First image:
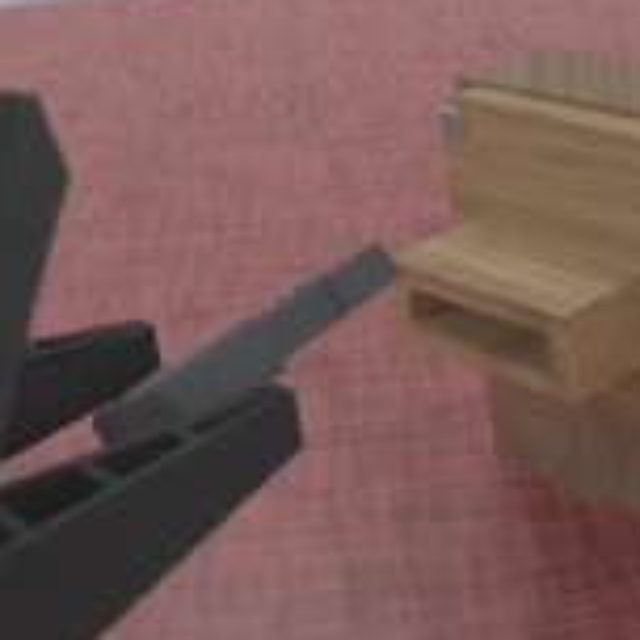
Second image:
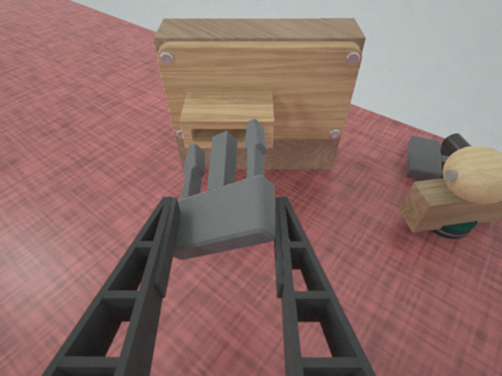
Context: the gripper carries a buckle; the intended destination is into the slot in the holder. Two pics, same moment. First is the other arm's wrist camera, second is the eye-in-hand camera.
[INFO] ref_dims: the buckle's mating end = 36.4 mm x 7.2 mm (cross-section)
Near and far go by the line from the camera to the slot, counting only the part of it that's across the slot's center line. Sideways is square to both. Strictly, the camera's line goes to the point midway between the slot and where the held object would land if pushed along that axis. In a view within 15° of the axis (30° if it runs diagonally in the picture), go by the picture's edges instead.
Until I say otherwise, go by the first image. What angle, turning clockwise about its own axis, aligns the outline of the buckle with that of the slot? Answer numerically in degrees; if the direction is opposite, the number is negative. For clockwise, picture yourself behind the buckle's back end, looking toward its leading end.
+30.9
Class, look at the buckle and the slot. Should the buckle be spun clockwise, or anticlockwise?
clockwise
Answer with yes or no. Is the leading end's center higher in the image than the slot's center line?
yes
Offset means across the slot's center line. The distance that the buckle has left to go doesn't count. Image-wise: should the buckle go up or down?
Down
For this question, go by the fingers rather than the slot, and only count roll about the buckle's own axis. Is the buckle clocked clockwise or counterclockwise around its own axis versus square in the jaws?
counterclockwise
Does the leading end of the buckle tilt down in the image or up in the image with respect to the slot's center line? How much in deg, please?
up, 9.5 degrees
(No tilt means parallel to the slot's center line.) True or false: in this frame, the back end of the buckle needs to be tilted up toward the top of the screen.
True
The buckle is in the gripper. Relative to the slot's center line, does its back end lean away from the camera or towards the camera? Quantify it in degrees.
away, 6.5 degrees
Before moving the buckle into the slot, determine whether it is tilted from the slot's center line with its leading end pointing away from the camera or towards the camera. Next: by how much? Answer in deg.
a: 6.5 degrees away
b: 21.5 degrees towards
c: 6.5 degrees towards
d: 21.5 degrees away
c
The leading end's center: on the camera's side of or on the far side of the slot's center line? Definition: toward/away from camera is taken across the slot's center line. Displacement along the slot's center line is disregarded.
camera's side
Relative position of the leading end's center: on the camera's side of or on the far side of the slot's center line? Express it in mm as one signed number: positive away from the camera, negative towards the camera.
-12
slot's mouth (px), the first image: [477, 329]
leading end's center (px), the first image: [349, 279]
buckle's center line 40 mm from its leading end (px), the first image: [168, 406]
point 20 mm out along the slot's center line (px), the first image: [399, 369]
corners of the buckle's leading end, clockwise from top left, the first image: [301, 283], [377, 238], [402, 275], [323, 316]
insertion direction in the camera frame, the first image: [0.64, -0.25, 0.73]
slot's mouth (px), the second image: [227, 135]
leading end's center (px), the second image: [225, 137]
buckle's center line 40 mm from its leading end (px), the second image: [218, 228]
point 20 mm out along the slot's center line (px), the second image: [225, 161]
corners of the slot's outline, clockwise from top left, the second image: [190, 128], [264, 128], [263, 141], [192, 141]
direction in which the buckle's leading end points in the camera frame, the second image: [0.01, -0.85, 0.52]
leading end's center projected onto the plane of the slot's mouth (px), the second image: [228, 98]
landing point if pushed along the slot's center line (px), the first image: [471, 224]
